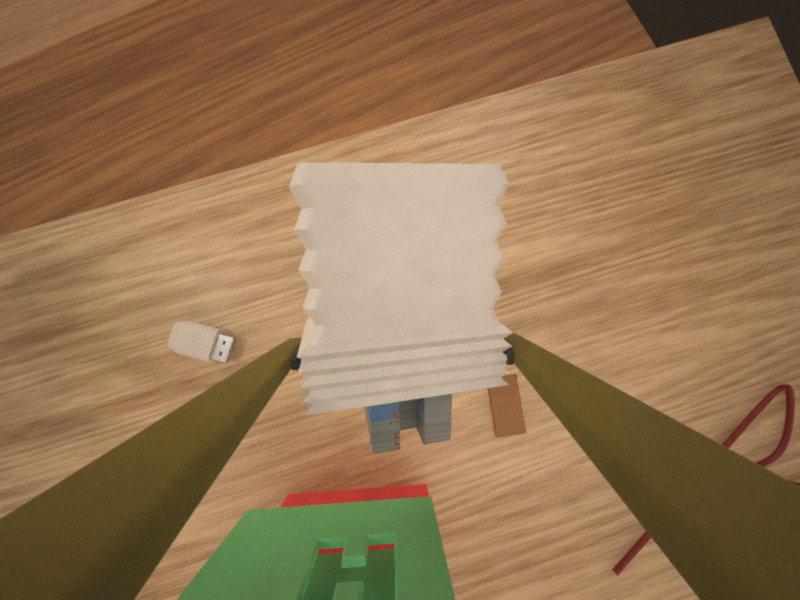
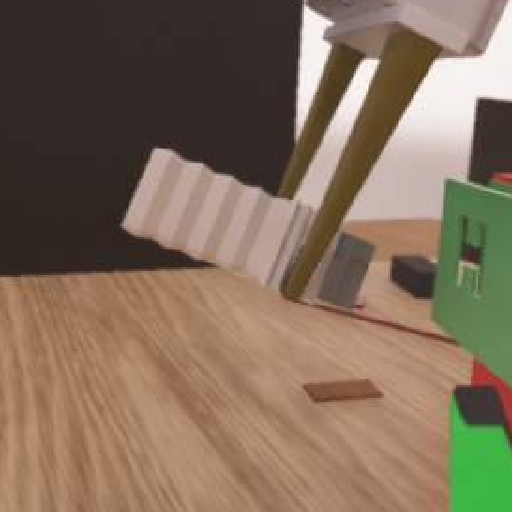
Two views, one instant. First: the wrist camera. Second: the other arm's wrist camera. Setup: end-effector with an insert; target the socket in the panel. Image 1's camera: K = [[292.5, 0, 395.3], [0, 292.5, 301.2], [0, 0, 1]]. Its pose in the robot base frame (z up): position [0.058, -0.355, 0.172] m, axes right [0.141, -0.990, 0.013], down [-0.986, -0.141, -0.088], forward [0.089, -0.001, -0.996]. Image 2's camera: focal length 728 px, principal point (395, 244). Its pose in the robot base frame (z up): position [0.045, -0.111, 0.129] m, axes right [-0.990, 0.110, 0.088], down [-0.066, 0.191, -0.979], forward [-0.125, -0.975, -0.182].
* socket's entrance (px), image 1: (351, 567)
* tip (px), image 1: (403, 422)
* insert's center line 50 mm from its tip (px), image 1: (399, 276)
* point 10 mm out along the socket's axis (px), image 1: (349, 530)
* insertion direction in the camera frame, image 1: [0.06, 0.99, -0.09]
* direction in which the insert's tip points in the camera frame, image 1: [0.03, 0.97, 0.26]
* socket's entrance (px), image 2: (467, 255)
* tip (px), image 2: (354, 276)
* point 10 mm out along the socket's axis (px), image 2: (440, 254)
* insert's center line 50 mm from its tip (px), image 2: (220, 223)
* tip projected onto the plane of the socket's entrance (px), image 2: (445, 277)
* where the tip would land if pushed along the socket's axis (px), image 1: (410, 533)
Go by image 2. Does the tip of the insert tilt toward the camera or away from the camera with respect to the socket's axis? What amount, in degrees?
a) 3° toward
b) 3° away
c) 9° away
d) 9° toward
b
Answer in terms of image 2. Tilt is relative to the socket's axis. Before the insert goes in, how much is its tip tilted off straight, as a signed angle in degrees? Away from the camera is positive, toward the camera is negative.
+3°
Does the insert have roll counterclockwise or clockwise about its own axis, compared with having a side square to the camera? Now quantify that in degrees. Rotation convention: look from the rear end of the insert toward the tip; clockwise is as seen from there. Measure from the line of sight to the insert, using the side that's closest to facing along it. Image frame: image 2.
counterclockwise, 3°
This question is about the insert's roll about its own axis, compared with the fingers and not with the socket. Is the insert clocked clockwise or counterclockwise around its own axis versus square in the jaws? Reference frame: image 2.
counterclockwise
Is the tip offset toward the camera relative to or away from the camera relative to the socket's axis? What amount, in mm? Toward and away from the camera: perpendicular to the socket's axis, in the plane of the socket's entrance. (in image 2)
away, 19.8 mm
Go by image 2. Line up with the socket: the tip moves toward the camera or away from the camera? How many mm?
toward, 19.8 mm
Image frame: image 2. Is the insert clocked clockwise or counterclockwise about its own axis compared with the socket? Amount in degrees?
counterclockwise, 10°
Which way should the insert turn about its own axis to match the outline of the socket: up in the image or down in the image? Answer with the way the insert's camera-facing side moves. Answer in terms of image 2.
down
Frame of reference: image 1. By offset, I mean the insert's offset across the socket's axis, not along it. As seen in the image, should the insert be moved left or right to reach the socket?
Left
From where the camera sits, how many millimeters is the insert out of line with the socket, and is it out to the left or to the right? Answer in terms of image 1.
18.3 mm, to the right
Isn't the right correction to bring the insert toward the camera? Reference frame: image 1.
Yes
